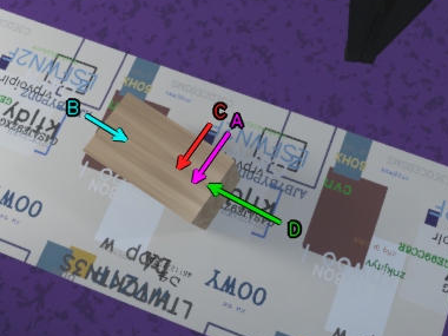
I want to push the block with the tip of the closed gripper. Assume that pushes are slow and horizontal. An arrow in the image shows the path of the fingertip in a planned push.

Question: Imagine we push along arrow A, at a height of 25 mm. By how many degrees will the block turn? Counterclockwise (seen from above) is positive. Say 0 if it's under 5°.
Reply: -26

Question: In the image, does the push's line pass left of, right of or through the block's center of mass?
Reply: Right of it

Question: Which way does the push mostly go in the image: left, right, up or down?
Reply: down

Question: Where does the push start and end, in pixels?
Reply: From [228, 133] to [194, 181]
